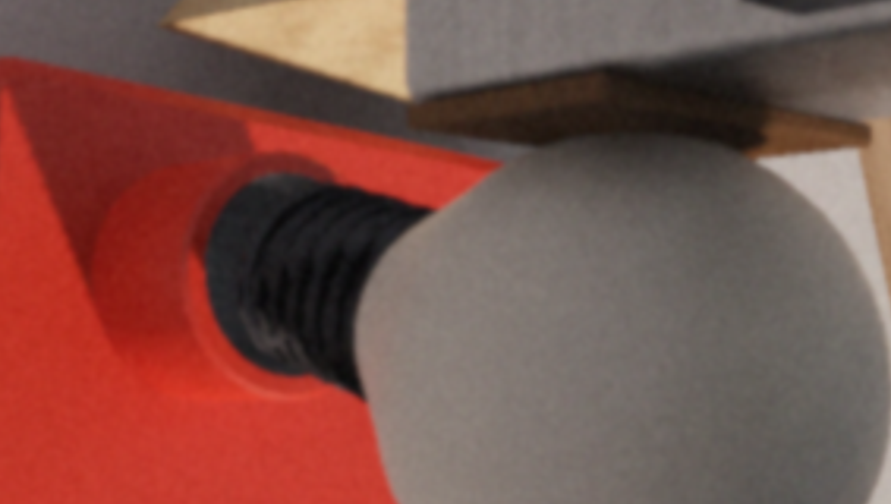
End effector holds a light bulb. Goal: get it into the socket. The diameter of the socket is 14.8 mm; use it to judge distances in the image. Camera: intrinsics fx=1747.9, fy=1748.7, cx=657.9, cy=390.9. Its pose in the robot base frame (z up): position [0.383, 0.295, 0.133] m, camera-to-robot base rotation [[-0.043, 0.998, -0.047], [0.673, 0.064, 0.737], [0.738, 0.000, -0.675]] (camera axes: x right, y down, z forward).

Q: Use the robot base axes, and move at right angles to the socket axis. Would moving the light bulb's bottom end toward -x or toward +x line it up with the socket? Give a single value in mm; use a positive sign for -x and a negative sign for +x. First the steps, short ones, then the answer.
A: Move toward the bottom of the picture ≈ -0.1 mm, along [0.98, 0.17, 0.00]
Move further from the camera ≈ 0.1 mm, along [-0.17, 0.98, 0.00]
x: -0.1 × 0.98 + 0.1 × -0.17 = -0.1 mm
Answer: +0.1

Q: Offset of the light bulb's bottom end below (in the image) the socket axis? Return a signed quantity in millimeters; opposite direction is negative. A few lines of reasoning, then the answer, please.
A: Leading end at (317, 274), socket at (292, 275)
Gap along the axis ≈ 3.0 mm
Pushed straight in, it lands at (292, 276)
Its miss has a component of 0.9 px toward the bottom of the picture
Scale that way ≈ 13.94 px/mm
Offset = 0.9 / 13.94 = 0.1 mm
Answer: +0.1

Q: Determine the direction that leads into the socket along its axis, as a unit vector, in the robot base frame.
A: [0.00, 0.00, -1.00]

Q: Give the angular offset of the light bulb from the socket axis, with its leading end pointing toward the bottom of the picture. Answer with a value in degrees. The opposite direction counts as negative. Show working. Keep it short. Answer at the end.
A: Leading end at (317, 274)
30 mm back along its center line: (612, 383)
If it were straight, that would be at (624, 251)
The difference has a component of 130.8 px toward the bottom of the picture
At about 16.82 px/mm, that's 130.8 / 16.82 = 7.8 mm
Its back end leans asin(7.8 / 30) = 15° that way, so its leading end points toward the top of the picture
Answer: -15

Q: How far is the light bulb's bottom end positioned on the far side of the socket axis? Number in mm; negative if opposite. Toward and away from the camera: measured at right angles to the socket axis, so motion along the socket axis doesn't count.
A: -0.1

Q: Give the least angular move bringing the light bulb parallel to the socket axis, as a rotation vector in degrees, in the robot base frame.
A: [1, -15, 0]
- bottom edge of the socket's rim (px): (302, 377)
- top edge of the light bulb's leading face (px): (323, 180)
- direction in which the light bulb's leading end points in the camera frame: [-0.71, -0.26, 0.65]
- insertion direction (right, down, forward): [-0.74, 0.00, 0.67]
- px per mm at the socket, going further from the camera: 11.5
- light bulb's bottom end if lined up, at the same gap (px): (317, 273)
